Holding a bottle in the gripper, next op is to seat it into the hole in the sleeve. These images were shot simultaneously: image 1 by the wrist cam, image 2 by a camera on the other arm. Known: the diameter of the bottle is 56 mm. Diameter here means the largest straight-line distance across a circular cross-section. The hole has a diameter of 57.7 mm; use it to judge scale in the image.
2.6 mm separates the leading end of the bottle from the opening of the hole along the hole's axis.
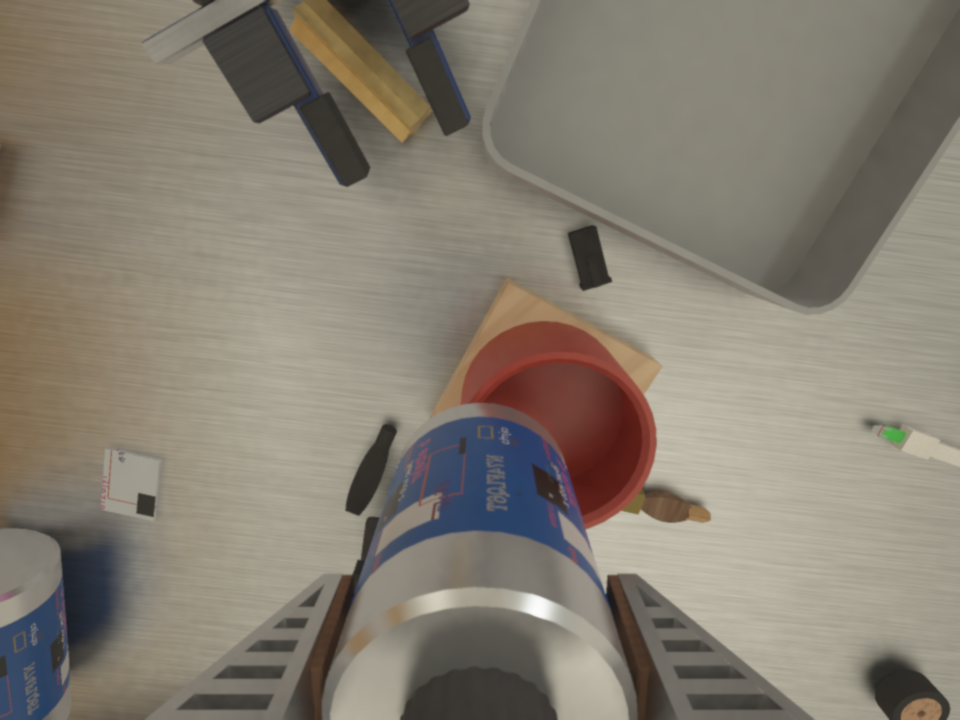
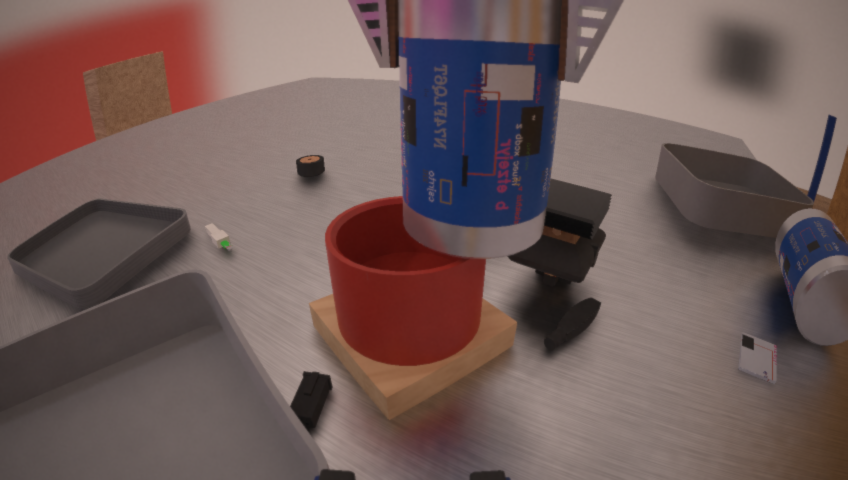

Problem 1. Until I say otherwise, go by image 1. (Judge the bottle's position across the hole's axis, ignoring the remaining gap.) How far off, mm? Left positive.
26.2 mm
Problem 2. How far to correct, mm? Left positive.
-26.2 mm
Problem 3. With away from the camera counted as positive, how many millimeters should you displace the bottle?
-6.6 mm
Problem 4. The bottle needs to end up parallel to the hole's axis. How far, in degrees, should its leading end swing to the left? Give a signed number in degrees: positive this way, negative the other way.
0
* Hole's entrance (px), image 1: [556, 447]
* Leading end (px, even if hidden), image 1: [481, 480]
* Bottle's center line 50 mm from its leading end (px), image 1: [480, 578]
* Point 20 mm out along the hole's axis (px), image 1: [565, 477]
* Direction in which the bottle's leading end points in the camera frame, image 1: [0.01, -0.27, 0.96]
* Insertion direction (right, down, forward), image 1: [0.00, -0.28, 0.96]
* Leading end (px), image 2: [473, 223]
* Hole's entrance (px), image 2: [406, 228]
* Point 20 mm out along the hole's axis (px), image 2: [405, 182]
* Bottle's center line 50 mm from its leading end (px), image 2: [479, 99]
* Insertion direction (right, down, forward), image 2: [0.01, 0.87, 0.50]
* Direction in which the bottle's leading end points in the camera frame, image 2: [0.01, 0.86, 0.51]
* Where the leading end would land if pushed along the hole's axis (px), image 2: [473, 229]
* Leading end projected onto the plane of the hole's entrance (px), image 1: [481, 476]
